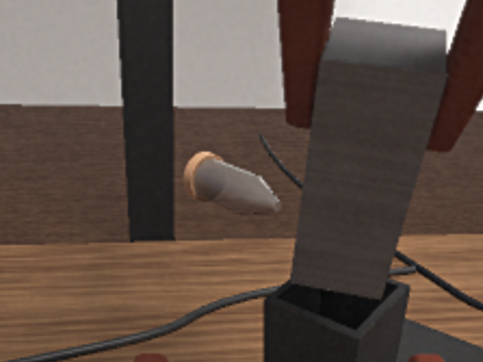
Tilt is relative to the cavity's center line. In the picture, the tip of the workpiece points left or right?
left

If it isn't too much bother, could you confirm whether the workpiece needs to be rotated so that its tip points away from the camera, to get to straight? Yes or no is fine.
No

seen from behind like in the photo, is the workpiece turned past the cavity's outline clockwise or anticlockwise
anticlockwise

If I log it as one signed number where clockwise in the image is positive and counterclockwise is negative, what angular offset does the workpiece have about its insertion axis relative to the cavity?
-25°
